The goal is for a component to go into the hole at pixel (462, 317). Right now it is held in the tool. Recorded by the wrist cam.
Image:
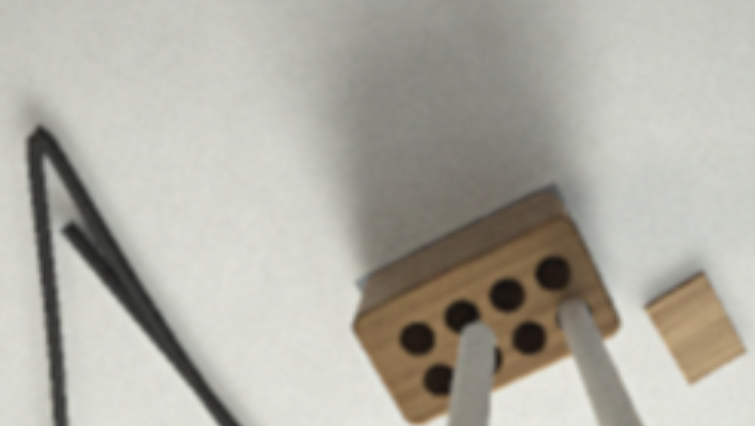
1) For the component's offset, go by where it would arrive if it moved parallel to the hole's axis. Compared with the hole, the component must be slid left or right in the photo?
Left
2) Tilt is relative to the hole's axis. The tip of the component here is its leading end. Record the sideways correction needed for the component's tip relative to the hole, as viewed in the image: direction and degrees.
Left, 4°
